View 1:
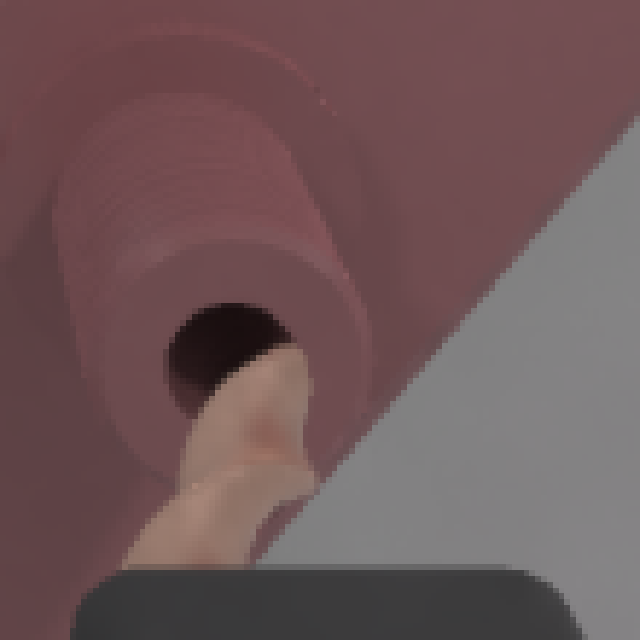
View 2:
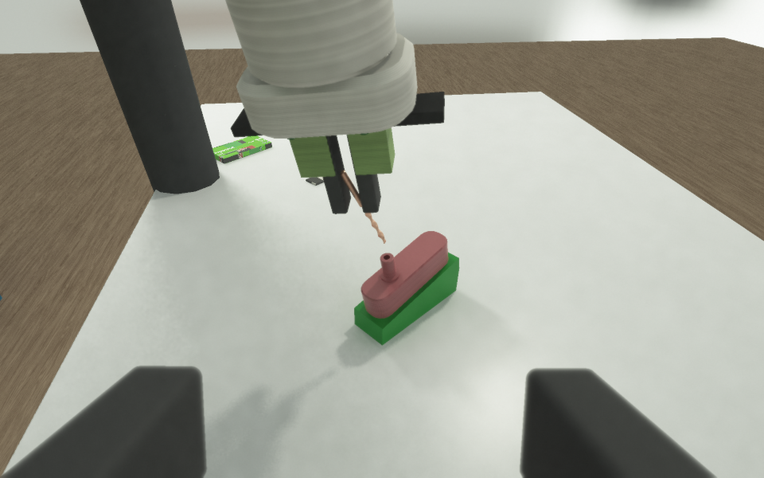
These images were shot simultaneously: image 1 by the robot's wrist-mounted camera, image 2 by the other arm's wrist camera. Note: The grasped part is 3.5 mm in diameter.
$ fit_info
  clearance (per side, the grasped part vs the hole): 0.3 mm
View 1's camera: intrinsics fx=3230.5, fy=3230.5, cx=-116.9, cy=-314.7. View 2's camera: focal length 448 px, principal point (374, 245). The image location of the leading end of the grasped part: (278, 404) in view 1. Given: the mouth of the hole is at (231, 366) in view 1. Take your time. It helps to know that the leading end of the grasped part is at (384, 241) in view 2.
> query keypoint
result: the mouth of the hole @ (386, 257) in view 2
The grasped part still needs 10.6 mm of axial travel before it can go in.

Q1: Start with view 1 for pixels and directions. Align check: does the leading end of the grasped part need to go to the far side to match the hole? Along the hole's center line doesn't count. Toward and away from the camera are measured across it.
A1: Yes
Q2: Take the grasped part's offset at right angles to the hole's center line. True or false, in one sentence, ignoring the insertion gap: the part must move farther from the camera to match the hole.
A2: True, it must move farther from the camera.
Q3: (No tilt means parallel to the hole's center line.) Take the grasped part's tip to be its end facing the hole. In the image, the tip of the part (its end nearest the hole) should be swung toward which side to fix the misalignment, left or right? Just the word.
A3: left
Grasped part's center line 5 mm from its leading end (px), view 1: (246, 474)
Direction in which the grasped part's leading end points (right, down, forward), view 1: [0.28, -0.14, 0.95]
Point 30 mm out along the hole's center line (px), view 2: (380, 221)
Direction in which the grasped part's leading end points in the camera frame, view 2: [0.43, 0.67, 0.60]
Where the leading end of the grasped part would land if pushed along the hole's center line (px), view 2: (387, 253)
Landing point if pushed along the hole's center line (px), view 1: (230, 273)
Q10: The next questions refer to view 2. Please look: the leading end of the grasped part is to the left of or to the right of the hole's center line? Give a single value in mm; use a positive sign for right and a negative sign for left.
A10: 1
